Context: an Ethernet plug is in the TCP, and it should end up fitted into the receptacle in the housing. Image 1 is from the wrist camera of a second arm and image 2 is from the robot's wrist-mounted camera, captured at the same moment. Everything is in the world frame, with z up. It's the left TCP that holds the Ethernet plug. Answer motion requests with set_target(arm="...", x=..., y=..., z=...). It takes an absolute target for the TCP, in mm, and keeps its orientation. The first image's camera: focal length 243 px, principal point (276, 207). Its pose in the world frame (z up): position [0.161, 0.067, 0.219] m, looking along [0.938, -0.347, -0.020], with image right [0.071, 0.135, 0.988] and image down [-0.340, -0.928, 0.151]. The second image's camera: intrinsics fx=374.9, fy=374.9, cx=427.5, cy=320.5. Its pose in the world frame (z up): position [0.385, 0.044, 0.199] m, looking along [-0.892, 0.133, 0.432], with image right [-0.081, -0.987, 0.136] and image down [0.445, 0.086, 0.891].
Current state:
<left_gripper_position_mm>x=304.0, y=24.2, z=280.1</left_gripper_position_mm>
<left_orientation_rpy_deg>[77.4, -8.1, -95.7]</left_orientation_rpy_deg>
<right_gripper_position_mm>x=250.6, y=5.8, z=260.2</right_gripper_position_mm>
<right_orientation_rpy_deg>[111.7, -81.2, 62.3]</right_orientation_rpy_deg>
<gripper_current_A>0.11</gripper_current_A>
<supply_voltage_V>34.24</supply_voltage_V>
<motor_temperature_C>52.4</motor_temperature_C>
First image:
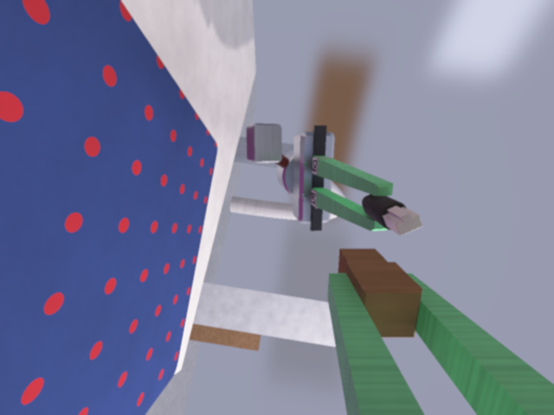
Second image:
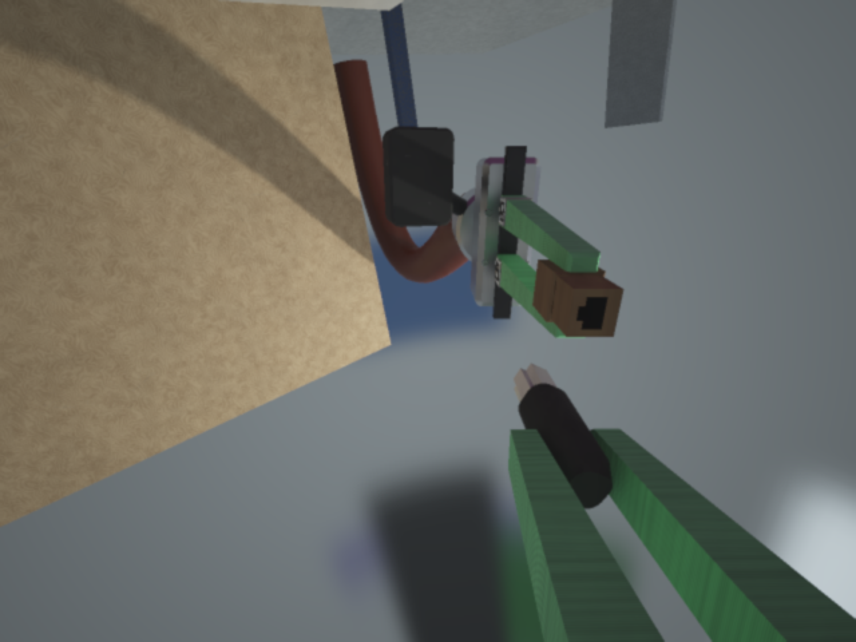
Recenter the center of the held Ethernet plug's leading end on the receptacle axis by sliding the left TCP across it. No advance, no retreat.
set_target(arm="left", x=300.3, y=1.5, z=258.6)
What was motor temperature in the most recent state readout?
52.4 C
